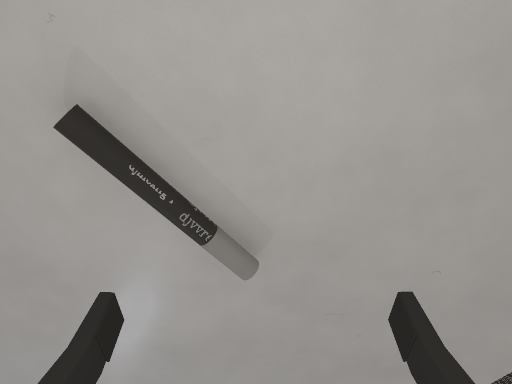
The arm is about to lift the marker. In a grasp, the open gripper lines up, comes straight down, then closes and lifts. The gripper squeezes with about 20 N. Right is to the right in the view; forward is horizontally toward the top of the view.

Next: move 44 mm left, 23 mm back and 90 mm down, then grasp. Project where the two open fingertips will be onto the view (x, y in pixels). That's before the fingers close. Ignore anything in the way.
[103, 201] and [259, 201]

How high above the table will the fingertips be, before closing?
5 mm

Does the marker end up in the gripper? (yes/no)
yes

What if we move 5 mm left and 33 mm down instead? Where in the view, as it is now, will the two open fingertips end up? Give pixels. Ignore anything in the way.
[133, 238] and [353, 237]

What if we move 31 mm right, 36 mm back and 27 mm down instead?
[225, 306] and [423, 306]

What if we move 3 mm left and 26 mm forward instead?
[88, 249] and [401, 249]
